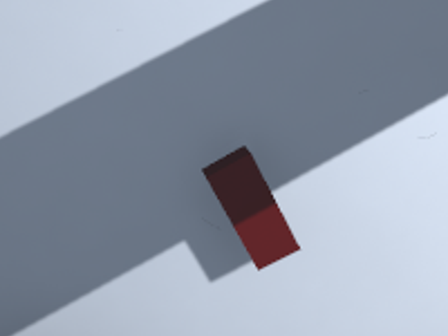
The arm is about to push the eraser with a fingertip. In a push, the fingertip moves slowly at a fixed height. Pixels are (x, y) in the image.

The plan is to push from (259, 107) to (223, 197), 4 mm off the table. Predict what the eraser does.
It slides, and turns counterclockwise by about 25° (seen from above).
